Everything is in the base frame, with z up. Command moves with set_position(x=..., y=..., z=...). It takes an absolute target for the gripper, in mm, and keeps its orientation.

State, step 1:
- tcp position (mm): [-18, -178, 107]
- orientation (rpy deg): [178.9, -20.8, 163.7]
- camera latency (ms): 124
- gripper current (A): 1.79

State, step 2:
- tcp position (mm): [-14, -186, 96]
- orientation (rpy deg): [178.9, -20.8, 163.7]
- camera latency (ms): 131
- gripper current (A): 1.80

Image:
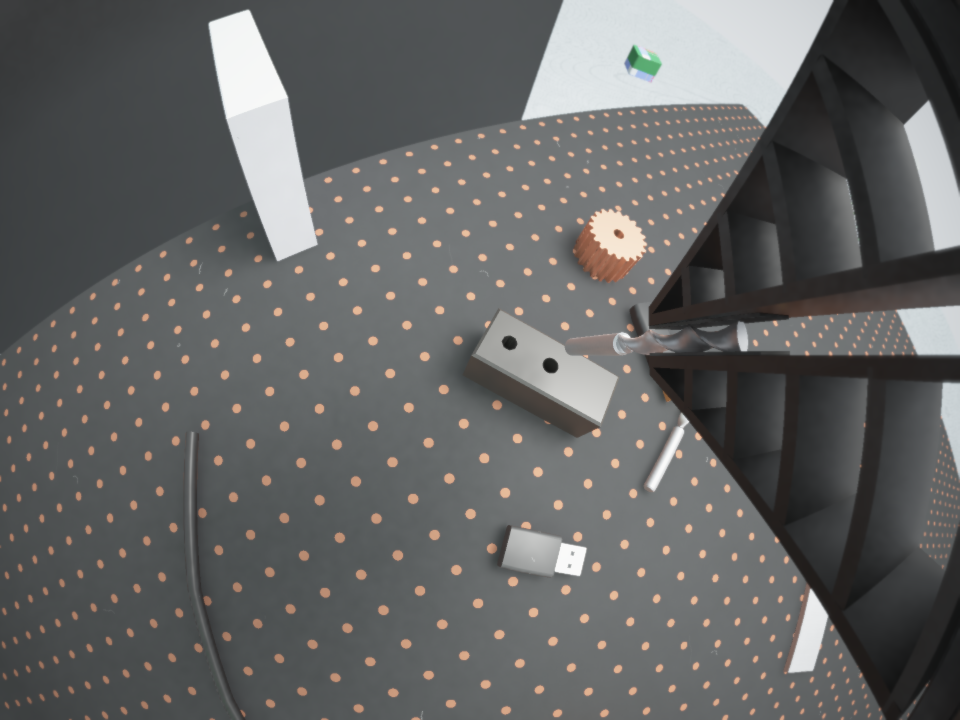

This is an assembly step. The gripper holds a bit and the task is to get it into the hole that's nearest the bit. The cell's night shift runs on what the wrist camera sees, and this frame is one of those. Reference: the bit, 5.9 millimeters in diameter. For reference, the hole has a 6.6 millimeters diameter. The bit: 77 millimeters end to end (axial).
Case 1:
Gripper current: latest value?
1.80 A

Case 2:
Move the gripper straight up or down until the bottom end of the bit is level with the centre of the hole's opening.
set_position(x=-14, y=-186, z=75)

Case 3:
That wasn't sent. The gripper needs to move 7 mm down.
set_position(x=-14, y=-186, z=89)
